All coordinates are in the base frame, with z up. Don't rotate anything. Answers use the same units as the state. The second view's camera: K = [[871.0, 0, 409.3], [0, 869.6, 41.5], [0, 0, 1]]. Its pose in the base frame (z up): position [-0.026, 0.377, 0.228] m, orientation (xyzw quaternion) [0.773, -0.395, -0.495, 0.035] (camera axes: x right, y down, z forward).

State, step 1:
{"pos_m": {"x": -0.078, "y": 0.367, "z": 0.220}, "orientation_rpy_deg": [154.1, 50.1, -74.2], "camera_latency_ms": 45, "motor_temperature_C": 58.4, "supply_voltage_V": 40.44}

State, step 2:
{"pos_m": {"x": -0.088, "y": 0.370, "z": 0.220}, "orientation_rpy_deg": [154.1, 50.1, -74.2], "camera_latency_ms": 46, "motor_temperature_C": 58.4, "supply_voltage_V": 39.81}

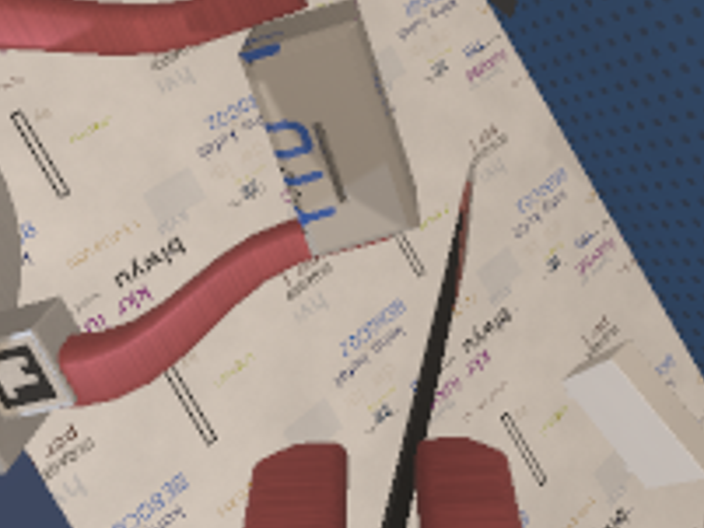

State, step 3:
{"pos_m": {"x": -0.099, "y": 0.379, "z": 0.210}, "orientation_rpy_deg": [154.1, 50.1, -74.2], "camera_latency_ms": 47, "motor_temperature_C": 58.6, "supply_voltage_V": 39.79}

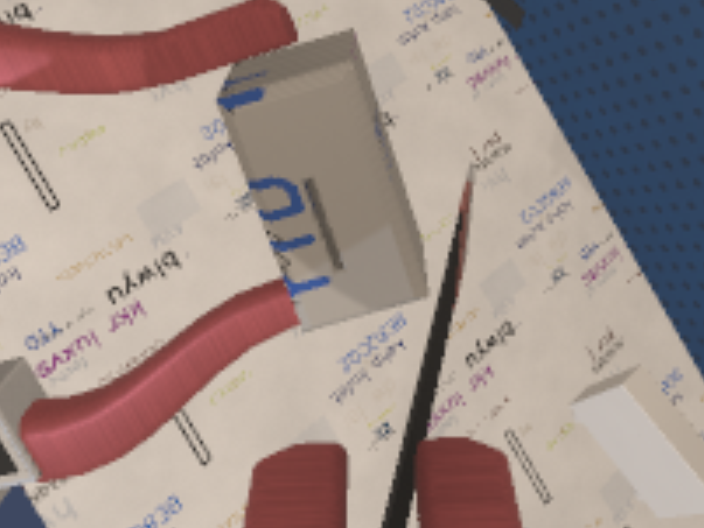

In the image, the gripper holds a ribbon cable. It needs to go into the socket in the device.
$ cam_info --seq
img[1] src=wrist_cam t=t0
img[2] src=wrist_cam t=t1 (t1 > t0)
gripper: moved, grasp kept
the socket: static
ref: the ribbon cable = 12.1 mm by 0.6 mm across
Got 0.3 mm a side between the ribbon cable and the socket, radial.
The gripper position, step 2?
{"x": -0.088, "y": 0.370, "z": 0.220}
